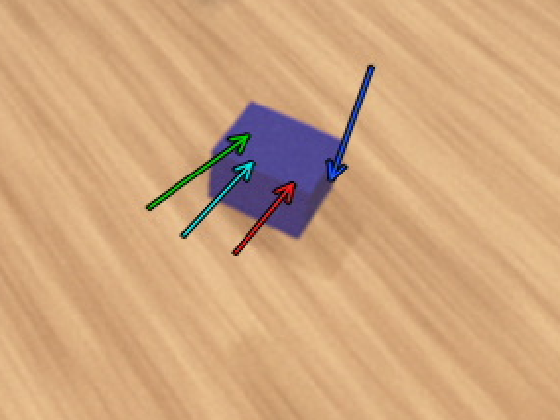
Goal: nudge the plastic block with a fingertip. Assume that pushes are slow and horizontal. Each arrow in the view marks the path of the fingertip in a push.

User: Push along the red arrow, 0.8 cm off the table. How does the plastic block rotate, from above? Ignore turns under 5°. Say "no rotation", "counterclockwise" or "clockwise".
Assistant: counterclockwise
